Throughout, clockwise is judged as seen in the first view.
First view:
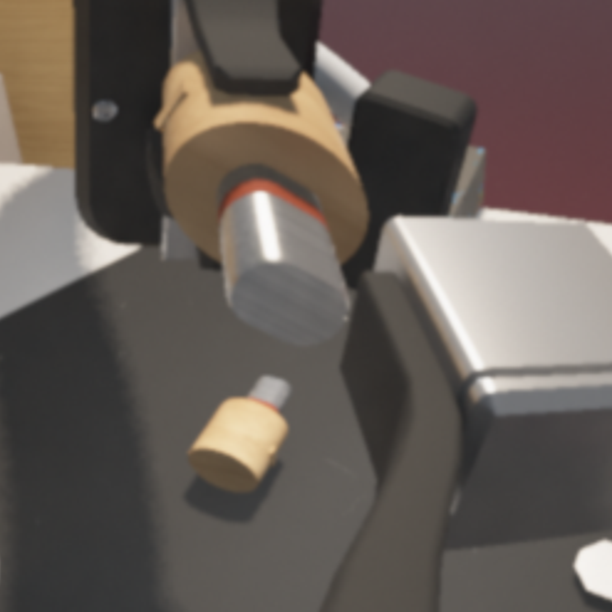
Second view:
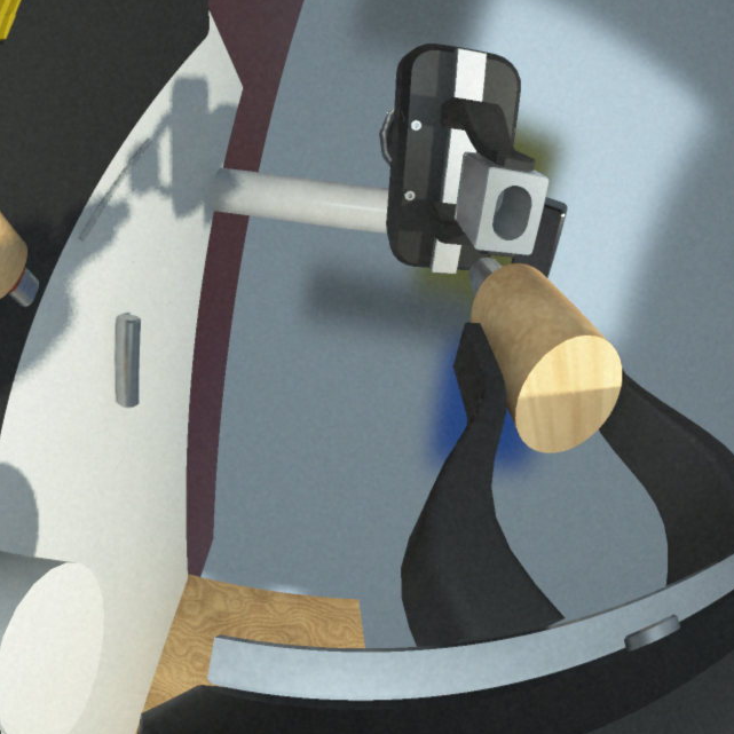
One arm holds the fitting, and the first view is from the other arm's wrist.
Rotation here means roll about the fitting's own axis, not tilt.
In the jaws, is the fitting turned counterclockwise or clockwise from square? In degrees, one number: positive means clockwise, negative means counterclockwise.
+28.8
